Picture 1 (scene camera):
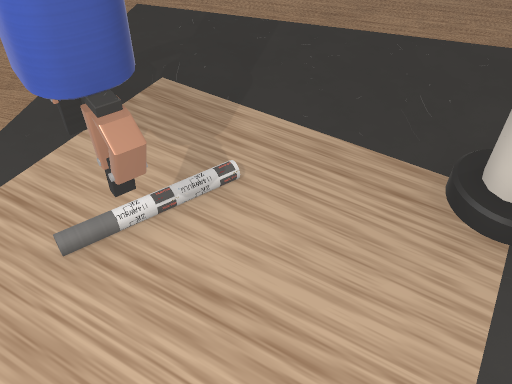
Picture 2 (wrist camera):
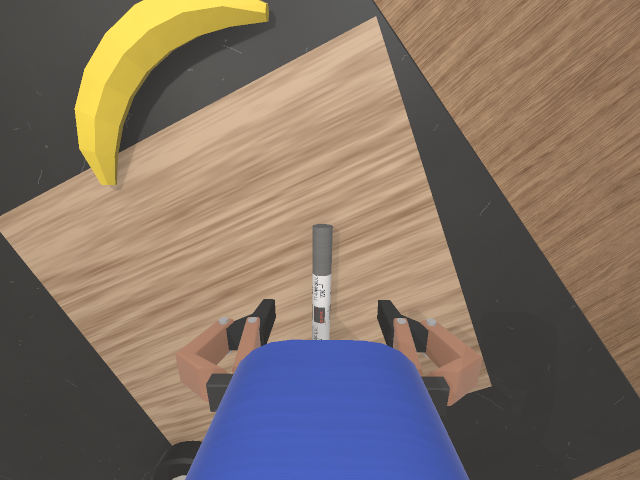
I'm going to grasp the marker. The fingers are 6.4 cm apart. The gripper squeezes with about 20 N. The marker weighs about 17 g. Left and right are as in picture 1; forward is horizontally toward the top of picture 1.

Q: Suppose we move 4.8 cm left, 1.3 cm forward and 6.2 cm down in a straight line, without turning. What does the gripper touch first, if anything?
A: The marker
